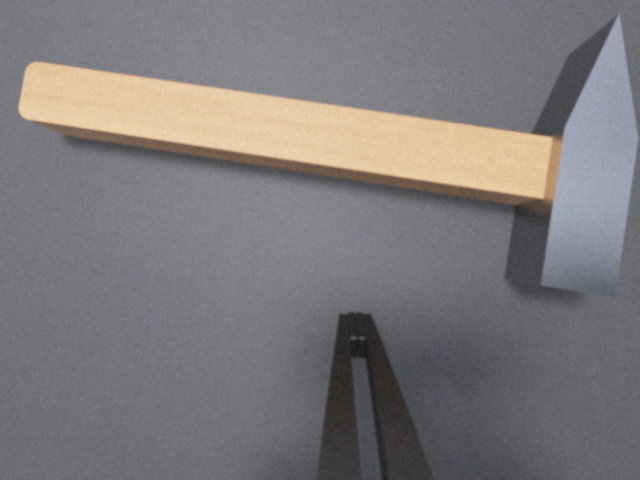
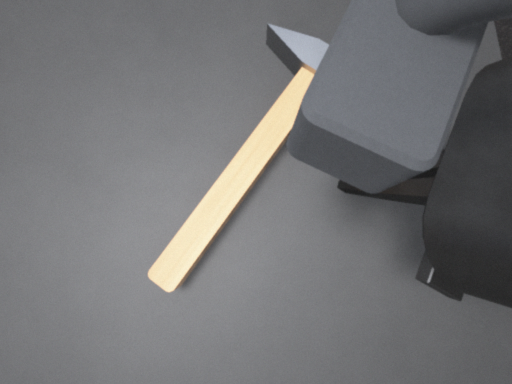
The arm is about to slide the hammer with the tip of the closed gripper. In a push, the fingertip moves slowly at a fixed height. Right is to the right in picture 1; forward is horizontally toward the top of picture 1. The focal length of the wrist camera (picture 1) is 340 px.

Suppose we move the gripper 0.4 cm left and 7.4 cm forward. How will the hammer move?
It slides, and turns clockwise by about 20° (seen from above).

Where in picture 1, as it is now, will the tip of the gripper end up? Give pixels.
(343, 110)

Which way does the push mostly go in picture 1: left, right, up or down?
up

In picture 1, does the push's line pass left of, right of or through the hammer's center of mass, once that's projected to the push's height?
Left of it

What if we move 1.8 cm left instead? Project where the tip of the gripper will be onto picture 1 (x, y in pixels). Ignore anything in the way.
(303, 321)
